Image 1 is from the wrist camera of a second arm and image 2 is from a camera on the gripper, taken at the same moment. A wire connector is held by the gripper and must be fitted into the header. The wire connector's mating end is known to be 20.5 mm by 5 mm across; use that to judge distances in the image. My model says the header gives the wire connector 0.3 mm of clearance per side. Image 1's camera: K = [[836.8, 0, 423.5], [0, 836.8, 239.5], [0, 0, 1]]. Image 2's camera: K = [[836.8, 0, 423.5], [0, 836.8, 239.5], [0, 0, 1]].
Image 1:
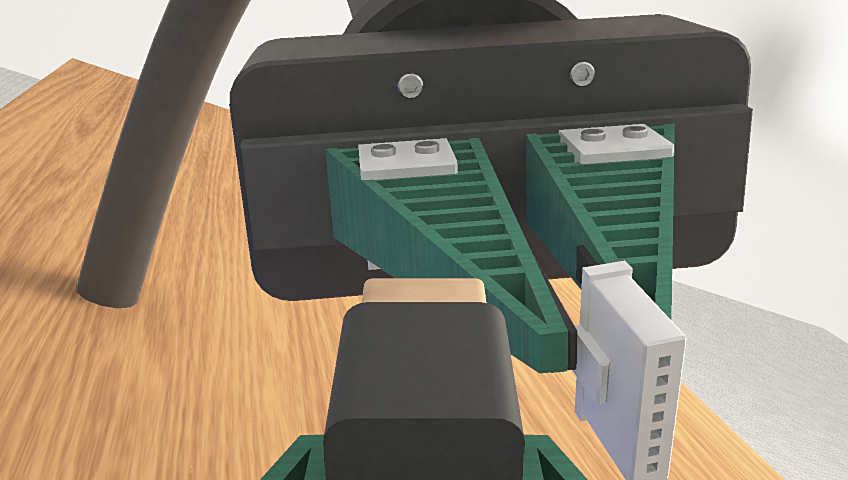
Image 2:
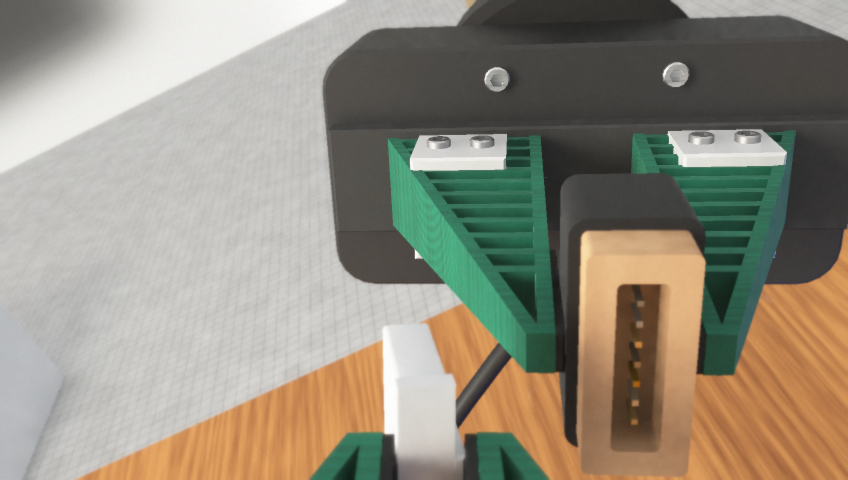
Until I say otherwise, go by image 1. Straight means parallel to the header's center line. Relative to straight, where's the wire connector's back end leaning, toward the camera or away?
It's leaning toward the camera.
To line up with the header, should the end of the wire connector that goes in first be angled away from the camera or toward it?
toward
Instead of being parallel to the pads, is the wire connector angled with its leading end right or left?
Right
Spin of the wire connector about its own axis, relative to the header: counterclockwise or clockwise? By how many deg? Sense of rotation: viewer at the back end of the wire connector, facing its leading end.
2.6 degrees clockwise
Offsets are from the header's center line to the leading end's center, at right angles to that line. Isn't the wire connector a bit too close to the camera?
No
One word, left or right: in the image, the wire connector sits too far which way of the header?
right
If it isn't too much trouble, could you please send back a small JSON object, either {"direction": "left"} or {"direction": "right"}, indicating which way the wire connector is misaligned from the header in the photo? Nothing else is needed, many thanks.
{"direction": "right"}
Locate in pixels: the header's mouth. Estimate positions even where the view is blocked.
[424, 391]
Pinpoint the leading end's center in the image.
[657, 416]
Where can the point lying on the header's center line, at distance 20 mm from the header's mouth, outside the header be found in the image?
[424, 297]
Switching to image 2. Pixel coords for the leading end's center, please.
[406, 405]
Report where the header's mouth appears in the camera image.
[639, 371]
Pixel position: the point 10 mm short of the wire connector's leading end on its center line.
[418, 455]
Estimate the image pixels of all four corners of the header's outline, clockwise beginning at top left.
[617, 283], [671, 283], [659, 452], [610, 451]
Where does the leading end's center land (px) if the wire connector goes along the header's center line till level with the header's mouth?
[407, 400]
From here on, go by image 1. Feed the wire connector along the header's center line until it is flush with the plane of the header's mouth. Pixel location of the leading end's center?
[660, 422]
